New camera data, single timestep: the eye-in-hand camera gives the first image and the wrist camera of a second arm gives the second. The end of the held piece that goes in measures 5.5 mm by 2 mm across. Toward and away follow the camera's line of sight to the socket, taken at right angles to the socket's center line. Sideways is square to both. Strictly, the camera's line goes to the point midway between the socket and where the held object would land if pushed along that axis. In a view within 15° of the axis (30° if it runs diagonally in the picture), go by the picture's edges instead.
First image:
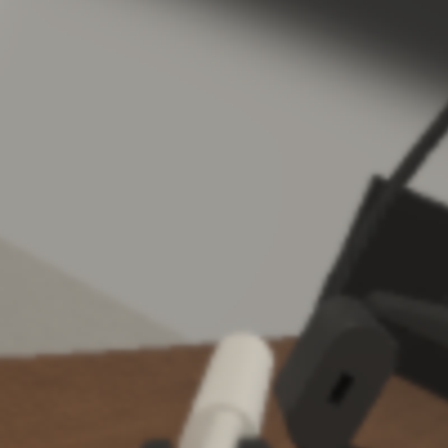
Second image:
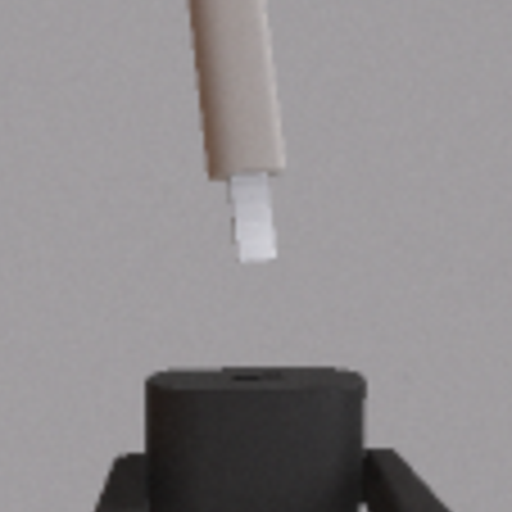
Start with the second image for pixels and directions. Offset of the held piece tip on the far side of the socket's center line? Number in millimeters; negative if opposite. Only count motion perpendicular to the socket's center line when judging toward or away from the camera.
22.9
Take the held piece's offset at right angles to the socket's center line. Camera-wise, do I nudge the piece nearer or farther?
nearer
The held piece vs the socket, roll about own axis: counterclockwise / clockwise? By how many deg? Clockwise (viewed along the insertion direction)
Hard to tell from this view: somewhere between 24° clockwise and 14° counterclockwise. A closer look or another angle would help.
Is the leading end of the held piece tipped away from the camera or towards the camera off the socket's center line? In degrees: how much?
9° towards
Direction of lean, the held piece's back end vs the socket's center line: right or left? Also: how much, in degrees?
7° left
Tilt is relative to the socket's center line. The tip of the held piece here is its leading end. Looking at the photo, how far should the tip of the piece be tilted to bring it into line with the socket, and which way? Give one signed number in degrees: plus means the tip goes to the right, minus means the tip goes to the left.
-7°
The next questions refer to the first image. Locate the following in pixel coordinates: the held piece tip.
(247, 343)
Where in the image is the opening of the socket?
(340, 389)
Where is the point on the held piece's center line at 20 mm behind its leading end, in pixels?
(235, 383)
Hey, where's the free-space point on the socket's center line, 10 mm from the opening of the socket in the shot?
(351, 408)
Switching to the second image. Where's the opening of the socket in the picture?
(256, 377)
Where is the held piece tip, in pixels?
(256, 261)
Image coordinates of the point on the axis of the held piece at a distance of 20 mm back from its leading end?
(241, 124)
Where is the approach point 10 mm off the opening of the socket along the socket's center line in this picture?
(257, 296)
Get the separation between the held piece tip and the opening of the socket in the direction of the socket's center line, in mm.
12.2
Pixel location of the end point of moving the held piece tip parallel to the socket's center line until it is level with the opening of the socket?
(255, 345)
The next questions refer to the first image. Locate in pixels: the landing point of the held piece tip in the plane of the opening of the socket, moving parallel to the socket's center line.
(240, 323)
